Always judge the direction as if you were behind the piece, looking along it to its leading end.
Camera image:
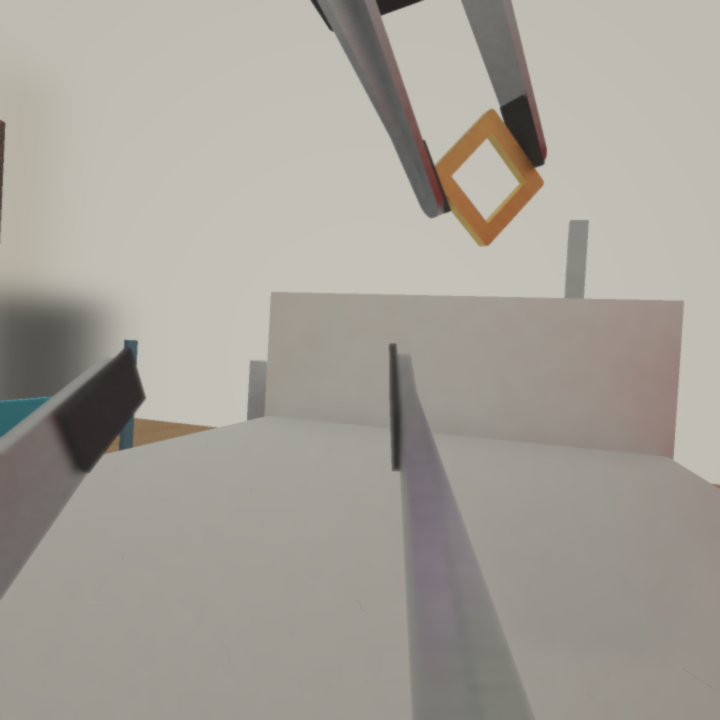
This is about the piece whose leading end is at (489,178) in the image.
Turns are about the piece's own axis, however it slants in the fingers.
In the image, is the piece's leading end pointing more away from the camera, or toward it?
toward
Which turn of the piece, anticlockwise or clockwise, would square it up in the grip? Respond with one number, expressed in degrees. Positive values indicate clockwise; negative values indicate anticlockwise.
-19
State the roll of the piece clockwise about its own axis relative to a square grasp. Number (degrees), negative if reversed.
19
